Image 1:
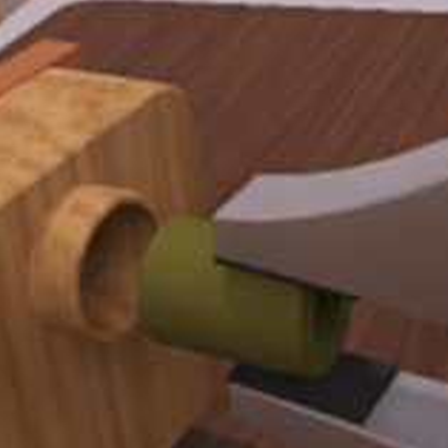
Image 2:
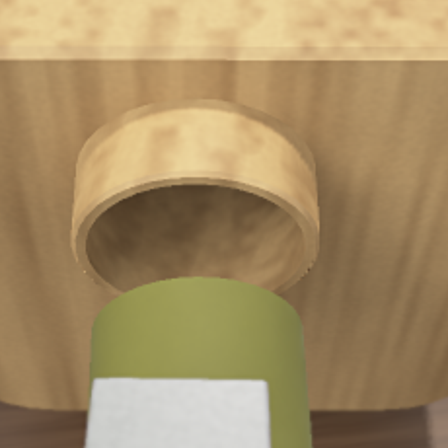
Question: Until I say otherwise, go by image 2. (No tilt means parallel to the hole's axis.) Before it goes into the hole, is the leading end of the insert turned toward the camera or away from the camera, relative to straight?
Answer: away
